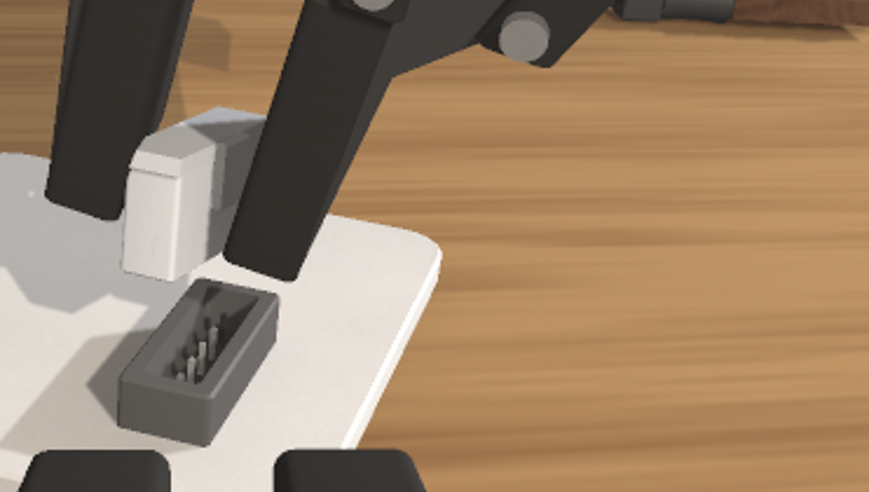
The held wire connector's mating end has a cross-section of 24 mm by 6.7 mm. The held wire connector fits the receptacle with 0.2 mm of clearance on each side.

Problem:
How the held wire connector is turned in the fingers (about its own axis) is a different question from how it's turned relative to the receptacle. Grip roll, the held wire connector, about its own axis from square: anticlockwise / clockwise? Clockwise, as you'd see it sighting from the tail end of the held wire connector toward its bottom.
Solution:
clockwise

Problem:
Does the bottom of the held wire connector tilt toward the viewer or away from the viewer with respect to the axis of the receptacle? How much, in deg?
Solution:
8° toward

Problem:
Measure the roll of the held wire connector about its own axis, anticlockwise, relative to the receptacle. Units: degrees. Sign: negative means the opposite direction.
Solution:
-7
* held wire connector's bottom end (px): (190, 251)
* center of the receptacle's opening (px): (203, 332)
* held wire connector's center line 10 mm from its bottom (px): (197, 168)
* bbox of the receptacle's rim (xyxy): [141, 285, 260, 384]
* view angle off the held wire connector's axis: 72°
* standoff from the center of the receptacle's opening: 10 mm
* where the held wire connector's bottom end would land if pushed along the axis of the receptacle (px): (185, 328)
